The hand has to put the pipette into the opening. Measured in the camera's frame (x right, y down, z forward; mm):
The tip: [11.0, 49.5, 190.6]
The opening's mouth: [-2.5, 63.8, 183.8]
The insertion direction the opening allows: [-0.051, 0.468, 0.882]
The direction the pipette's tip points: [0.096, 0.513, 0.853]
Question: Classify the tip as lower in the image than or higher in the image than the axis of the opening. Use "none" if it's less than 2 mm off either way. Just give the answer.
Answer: Higher

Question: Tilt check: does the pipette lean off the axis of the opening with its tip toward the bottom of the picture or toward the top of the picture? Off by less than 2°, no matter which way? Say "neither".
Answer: Down

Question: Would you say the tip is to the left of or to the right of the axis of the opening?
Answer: Right

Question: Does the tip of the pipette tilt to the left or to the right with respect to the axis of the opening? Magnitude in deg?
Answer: Right, 8°
